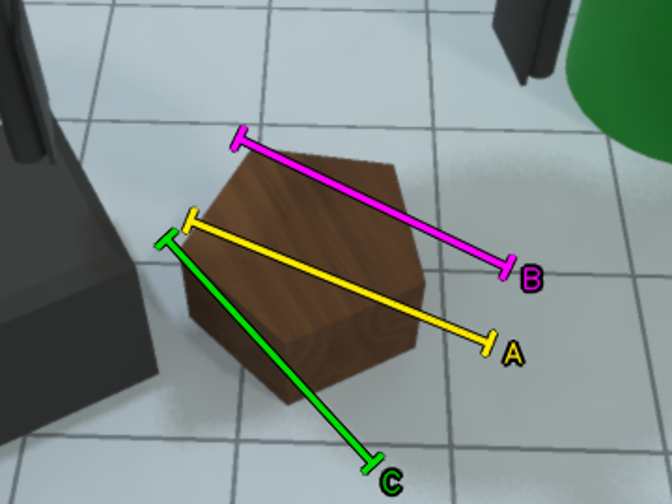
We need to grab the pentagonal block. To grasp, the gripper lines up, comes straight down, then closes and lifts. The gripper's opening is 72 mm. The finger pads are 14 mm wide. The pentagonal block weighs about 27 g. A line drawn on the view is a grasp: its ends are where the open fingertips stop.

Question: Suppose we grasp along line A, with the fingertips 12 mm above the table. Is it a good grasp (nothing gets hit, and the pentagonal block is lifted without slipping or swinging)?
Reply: Yes
